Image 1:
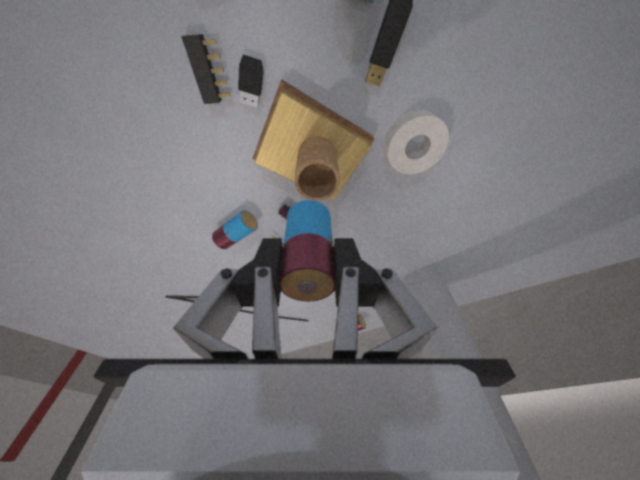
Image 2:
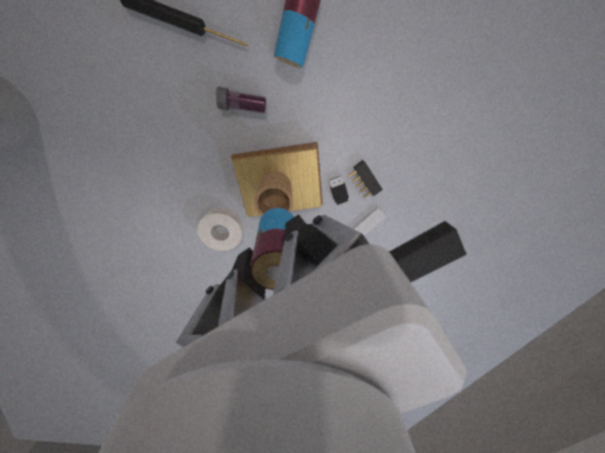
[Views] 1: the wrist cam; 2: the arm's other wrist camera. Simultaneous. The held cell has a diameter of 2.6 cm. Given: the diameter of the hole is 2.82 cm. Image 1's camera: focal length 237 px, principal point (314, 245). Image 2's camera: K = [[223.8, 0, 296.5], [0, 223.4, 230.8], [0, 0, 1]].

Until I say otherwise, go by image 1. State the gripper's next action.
Move the held cell 5 mm to the right and 1 mm away from the viewer. Then slide it straight in.

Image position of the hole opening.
(317, 181)

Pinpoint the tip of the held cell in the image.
(309, 217)

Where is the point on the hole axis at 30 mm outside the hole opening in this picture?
(317, 205)

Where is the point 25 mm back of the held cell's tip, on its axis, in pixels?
(308, 247)

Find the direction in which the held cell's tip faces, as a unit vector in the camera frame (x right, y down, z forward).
[0.00, -0.70, 0.72]

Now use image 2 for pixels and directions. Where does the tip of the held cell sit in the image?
(278, 225)

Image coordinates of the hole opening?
(273, 203)

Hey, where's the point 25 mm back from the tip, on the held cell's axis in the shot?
(277, 244)

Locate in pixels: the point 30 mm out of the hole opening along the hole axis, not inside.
(272, 218)

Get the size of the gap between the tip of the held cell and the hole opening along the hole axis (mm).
45 mm

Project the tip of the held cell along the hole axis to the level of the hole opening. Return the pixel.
(279, 201)

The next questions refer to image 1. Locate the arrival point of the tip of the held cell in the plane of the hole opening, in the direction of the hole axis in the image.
(310, 180)
